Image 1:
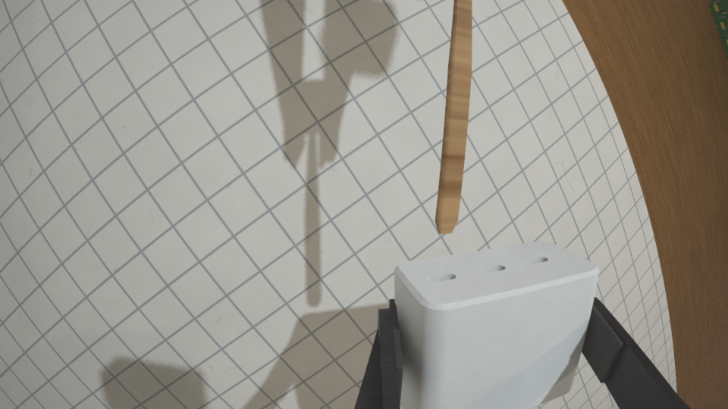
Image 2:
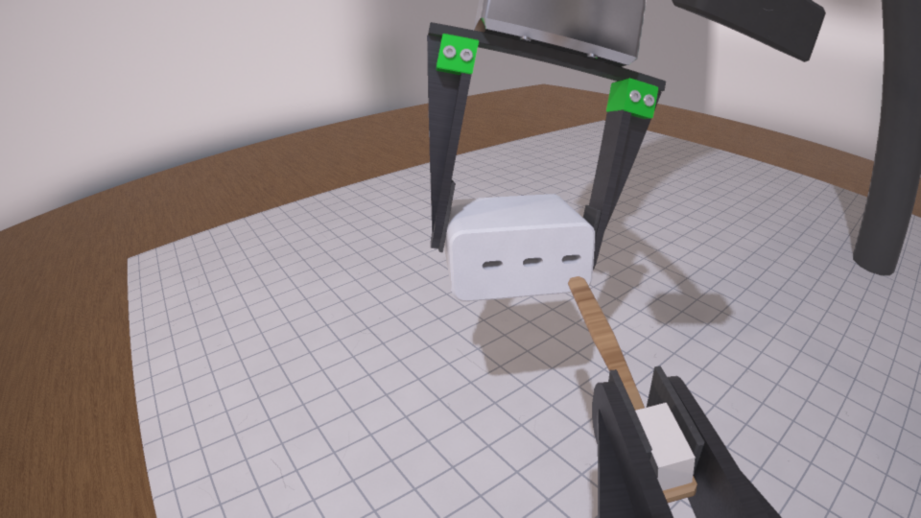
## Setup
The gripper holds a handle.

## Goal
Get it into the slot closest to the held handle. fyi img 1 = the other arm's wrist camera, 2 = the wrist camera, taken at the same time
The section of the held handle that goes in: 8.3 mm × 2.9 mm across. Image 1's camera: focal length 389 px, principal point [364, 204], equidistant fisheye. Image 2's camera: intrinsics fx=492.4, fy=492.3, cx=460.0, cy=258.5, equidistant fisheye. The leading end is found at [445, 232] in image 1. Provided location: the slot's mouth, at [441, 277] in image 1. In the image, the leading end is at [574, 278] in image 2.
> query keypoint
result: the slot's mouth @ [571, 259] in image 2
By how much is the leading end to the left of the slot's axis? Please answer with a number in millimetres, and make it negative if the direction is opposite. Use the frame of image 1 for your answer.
-0.6

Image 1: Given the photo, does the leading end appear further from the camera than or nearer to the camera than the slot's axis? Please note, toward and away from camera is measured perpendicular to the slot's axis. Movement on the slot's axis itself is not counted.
Further

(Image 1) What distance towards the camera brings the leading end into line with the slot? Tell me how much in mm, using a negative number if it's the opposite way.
4.5

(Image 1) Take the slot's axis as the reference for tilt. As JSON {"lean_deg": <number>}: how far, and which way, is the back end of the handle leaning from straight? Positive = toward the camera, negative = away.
{"lean_deg": -2}

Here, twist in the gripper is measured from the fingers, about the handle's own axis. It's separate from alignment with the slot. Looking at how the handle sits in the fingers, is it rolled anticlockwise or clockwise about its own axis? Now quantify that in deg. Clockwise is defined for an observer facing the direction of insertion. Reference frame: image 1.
10° anticlockwise

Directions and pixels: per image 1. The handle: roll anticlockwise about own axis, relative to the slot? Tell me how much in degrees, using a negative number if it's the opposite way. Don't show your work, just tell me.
10

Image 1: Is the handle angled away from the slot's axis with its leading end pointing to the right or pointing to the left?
Left

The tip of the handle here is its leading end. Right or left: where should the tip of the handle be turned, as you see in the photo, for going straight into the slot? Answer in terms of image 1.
right

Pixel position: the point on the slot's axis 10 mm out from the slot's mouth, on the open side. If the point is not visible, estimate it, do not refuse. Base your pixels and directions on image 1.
[442, 248]

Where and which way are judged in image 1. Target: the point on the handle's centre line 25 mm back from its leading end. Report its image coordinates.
[453, 154]

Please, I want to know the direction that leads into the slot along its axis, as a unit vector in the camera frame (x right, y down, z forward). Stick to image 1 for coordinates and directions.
[0.03, 0.97, 0.24]

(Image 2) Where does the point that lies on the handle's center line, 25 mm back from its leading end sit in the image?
[587, 303]

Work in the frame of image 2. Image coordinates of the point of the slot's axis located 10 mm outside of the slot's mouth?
[578, 267]

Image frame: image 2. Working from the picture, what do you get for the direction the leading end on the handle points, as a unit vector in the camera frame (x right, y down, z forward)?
[0.01, -0.37, 0.93]

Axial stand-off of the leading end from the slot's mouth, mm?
13.6 mm

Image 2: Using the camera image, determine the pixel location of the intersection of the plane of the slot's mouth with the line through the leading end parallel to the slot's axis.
[566, 267]

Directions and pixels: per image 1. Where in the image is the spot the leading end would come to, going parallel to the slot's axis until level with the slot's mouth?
[443, 272]

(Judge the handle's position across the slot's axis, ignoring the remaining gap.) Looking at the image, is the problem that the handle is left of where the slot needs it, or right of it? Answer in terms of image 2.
It's left of it.

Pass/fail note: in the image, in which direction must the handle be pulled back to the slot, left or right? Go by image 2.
Right

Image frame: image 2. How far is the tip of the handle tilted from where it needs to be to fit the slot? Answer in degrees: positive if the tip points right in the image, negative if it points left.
+6°

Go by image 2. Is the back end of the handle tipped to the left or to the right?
left
